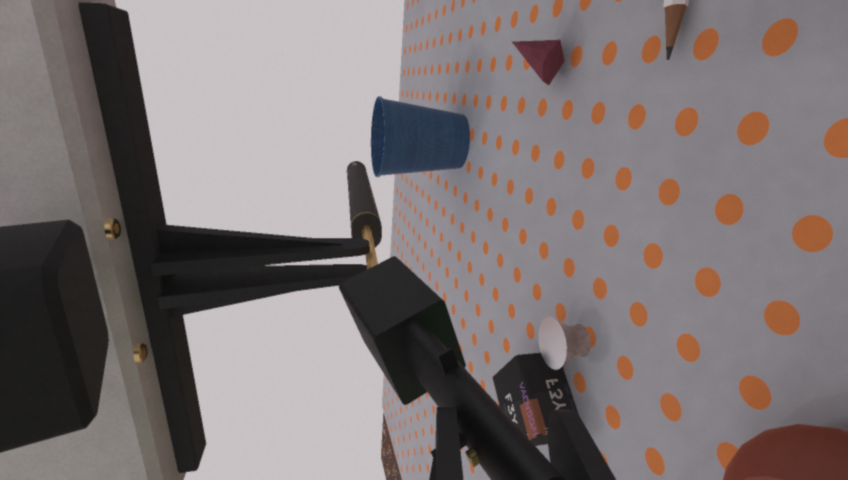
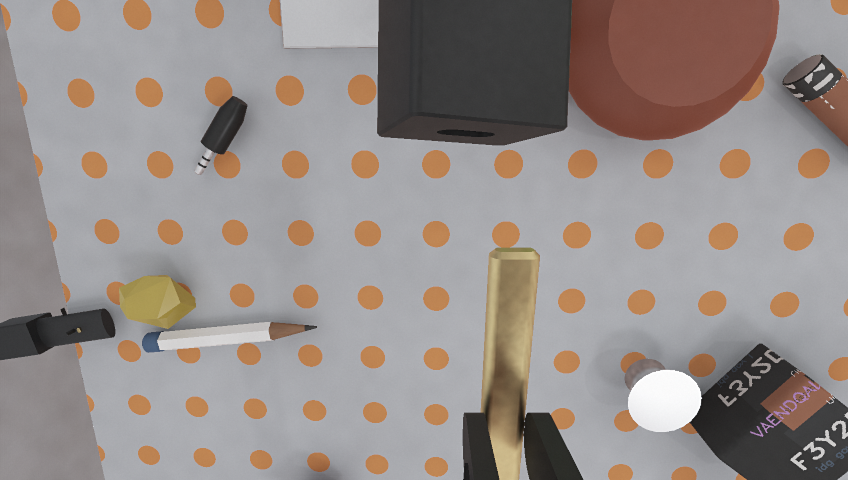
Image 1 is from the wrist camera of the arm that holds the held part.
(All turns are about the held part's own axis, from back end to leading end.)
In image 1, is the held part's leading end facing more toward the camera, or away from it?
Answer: away
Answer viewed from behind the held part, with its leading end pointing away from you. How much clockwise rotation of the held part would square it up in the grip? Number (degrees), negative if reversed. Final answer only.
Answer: 19
